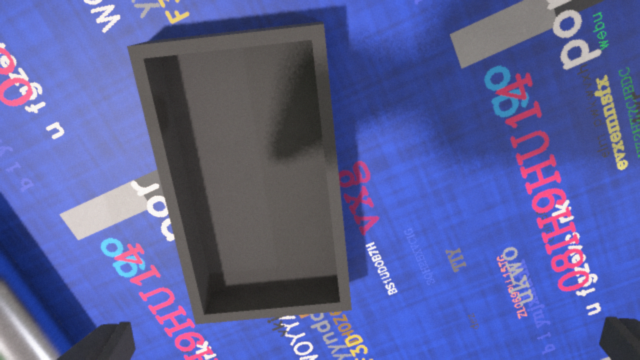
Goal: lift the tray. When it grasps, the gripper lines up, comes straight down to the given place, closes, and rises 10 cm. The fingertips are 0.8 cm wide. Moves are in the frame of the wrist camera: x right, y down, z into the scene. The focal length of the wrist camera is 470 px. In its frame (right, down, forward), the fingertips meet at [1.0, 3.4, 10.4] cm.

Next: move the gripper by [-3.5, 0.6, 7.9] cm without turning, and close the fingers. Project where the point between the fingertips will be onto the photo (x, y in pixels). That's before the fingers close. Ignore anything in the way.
[257, 281]

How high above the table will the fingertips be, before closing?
0.8 cm

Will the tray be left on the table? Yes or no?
No

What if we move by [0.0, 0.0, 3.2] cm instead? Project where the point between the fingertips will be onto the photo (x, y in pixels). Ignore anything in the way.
[356, 296]

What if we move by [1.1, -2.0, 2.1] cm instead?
[401, 233]
